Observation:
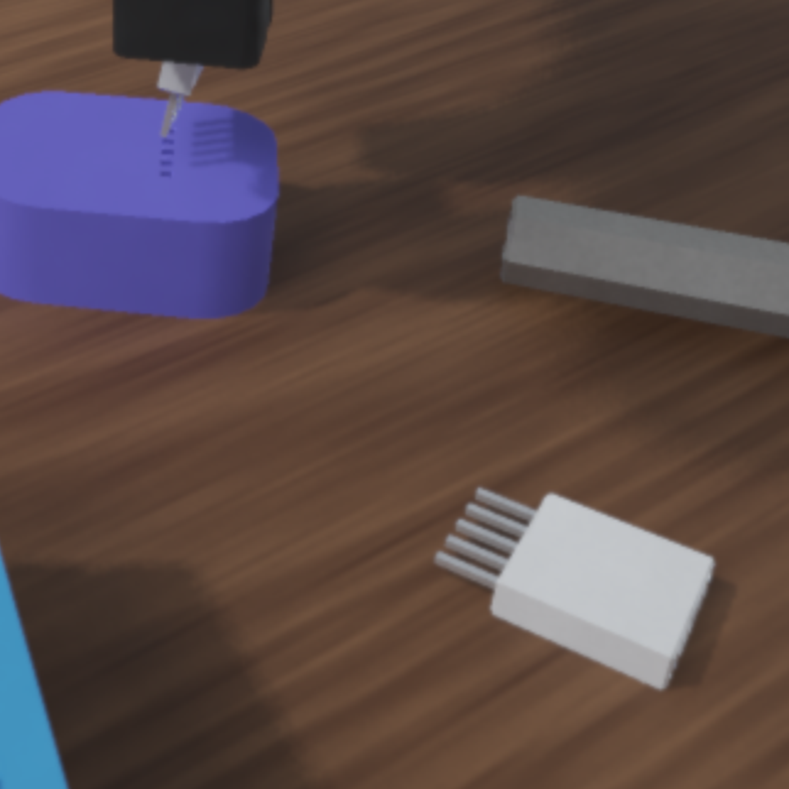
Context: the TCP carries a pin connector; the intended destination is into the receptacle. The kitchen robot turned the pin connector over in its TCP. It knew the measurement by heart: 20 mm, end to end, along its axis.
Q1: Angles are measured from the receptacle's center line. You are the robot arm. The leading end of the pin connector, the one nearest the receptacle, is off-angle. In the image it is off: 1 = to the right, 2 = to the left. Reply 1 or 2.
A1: 2

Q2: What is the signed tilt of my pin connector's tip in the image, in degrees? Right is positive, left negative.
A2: -9°

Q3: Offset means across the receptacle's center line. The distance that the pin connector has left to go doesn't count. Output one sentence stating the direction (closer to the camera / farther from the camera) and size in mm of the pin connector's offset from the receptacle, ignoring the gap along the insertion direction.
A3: The pin connector is 1 mm farther from the camera.

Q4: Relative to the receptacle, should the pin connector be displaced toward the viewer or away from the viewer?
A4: Toward the viewer

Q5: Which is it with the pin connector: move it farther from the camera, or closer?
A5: Move it closer to the camera, 1 mm.

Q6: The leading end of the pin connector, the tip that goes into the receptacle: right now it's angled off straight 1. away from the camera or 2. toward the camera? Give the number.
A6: 2

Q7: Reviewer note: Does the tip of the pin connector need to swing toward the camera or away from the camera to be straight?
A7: The tip needs to swing 8° away from the camera.

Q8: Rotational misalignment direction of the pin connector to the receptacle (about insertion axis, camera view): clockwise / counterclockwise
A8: clockwise
